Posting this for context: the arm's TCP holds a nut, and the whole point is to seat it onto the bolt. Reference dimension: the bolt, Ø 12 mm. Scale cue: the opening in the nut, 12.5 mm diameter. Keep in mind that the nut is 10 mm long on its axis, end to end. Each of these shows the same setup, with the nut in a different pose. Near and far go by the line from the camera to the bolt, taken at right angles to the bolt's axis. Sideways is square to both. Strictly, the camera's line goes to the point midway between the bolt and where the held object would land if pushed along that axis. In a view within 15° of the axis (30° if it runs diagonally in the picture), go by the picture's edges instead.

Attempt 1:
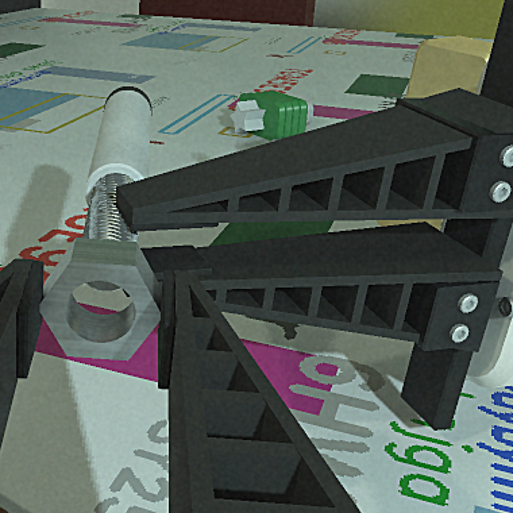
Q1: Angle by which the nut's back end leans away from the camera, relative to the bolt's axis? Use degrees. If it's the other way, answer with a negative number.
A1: 0
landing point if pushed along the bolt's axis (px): (106, 266)
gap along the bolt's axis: 8.1 mm

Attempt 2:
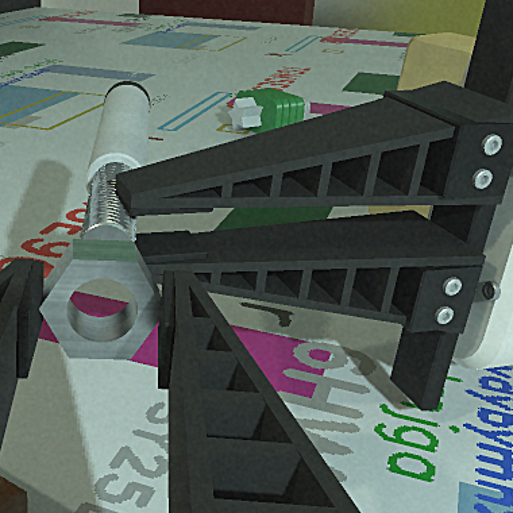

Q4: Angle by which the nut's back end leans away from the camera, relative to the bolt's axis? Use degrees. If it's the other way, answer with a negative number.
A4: -4
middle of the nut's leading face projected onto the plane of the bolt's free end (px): (106, 249)
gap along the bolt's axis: 16.9 mm

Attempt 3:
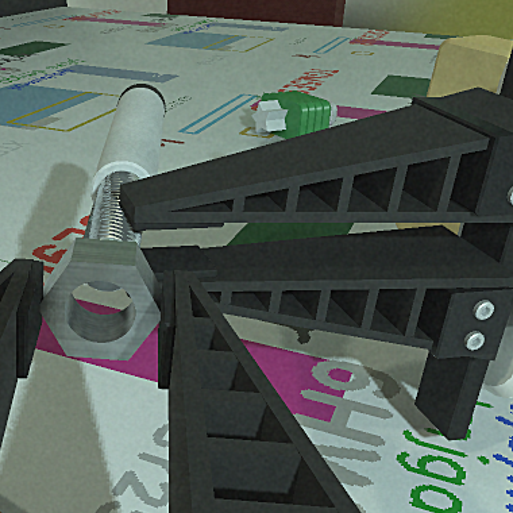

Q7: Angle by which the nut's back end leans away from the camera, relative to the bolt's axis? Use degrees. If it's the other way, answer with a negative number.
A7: 0
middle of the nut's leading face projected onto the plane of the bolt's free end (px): (106, 273)
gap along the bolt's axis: 5.0 mm

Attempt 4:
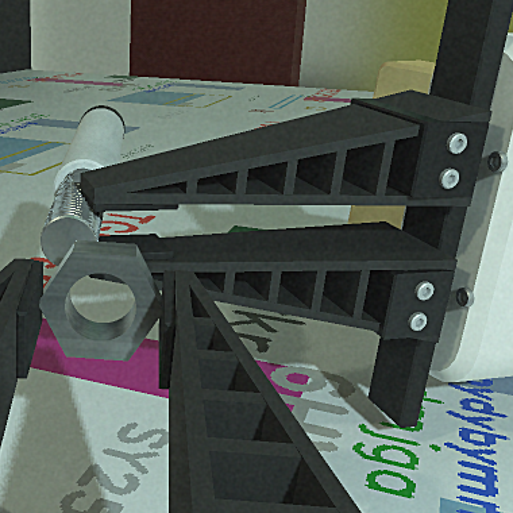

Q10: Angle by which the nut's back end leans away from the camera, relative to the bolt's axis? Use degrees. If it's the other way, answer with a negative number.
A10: -7
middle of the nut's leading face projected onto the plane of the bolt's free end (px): (106, 264)
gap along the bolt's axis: 14.2 mm

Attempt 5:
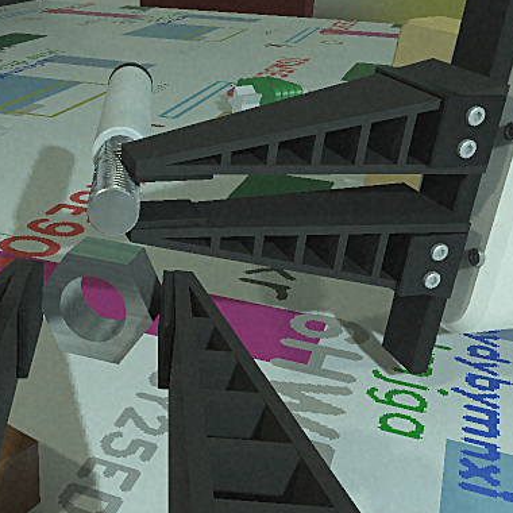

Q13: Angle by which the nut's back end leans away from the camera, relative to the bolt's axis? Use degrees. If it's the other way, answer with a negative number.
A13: -4
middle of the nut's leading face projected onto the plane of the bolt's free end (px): (119, 224)
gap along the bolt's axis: 30.4 mm

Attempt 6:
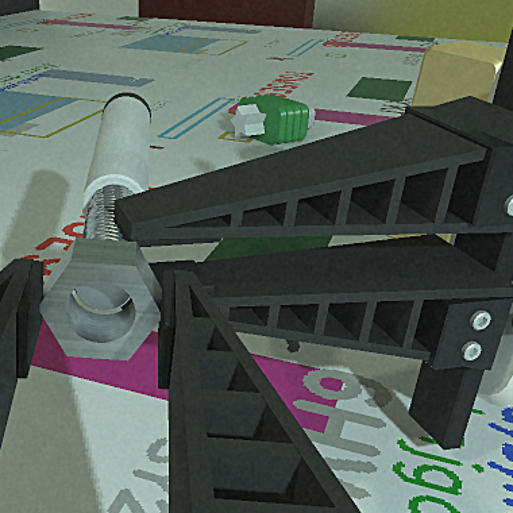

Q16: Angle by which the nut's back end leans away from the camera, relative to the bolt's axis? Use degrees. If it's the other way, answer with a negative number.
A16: 0
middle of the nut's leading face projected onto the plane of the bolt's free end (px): (103, 285)
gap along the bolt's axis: 0.2 mm

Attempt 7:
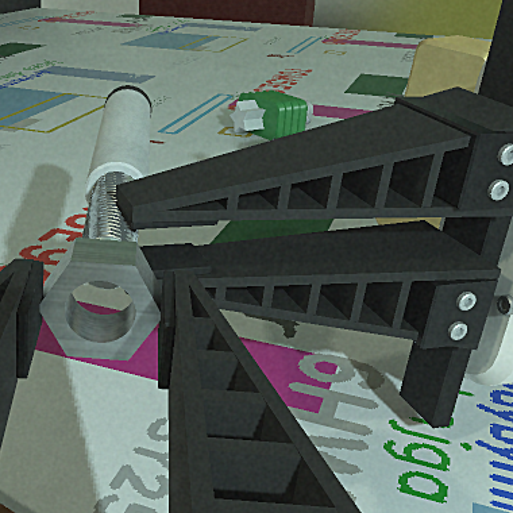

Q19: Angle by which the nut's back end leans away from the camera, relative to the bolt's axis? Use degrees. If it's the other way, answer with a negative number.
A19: 0
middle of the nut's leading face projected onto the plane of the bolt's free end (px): (106, 264)
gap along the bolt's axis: 9.0 mm

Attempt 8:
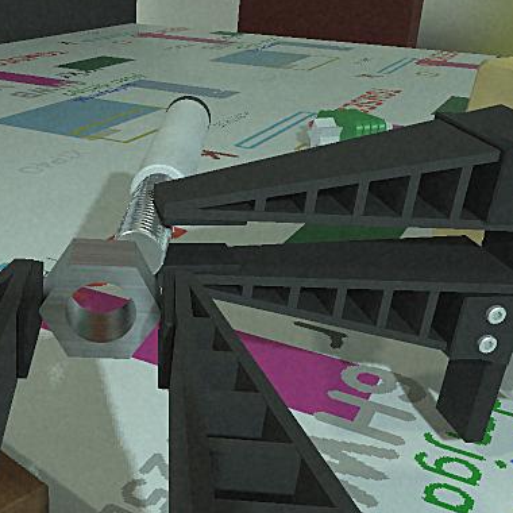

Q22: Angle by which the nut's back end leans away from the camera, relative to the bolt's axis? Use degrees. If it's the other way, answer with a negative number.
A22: 0
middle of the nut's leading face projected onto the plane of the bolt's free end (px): (120, 240)
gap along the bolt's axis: 21.4 mm
